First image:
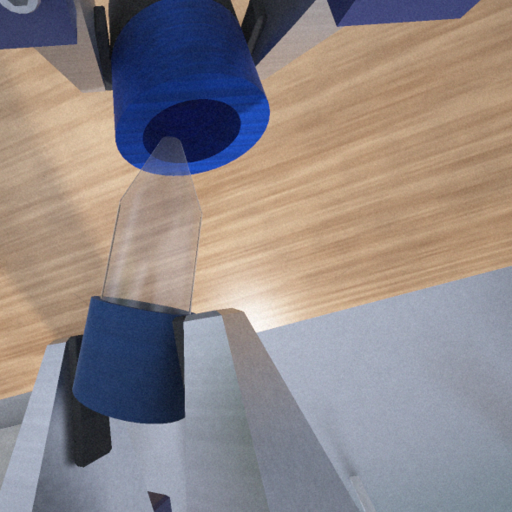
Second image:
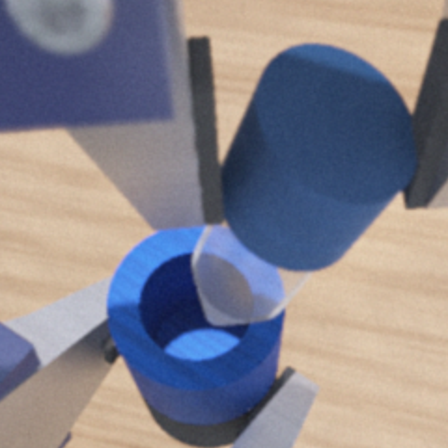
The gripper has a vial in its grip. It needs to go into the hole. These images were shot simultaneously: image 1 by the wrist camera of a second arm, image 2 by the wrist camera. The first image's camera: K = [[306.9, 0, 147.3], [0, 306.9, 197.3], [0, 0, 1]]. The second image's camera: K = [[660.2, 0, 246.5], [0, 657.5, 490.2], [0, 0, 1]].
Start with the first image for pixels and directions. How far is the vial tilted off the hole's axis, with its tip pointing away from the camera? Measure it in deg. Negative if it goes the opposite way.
-9

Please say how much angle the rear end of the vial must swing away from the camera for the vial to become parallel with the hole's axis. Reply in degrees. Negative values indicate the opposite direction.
-9

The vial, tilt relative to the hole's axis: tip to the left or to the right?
right

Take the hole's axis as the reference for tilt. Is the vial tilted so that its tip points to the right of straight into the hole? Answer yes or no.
yes

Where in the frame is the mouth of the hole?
[191, 135]

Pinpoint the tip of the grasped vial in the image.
[171, 141]

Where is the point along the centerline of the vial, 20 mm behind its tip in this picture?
[154, 247]

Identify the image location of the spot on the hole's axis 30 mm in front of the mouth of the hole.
[224, 301]

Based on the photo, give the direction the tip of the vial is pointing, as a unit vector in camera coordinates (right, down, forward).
[0.16, -0.95, 0.26]

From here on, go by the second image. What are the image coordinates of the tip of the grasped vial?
[216, 314]

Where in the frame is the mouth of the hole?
[196, 304]

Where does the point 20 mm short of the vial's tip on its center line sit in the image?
[260, 246]

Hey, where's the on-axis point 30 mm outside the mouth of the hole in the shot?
[176, 186]

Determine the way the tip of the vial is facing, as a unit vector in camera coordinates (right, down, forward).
[-0.33, 0.19, 0.93]

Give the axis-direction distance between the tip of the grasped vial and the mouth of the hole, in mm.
1

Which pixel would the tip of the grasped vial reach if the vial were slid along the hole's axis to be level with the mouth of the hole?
[217, 316]

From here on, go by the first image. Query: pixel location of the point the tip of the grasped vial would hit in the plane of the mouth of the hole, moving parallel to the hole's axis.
[170, 138]

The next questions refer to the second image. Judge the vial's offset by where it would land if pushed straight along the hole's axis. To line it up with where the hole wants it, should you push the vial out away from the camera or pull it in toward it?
Push out

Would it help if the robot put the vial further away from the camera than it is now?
Yes
